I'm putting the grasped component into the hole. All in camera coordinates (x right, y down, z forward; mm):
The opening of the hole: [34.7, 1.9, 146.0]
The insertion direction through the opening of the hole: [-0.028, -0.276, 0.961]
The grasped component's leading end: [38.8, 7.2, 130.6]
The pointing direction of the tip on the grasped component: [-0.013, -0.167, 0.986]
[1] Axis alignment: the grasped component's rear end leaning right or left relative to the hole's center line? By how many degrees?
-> 1° left
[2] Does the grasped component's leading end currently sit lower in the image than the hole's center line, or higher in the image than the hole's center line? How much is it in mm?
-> 0.8 mm lower
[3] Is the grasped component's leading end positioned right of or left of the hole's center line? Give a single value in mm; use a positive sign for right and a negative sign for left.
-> 3.7
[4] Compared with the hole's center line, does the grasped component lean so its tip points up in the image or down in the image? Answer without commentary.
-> Down
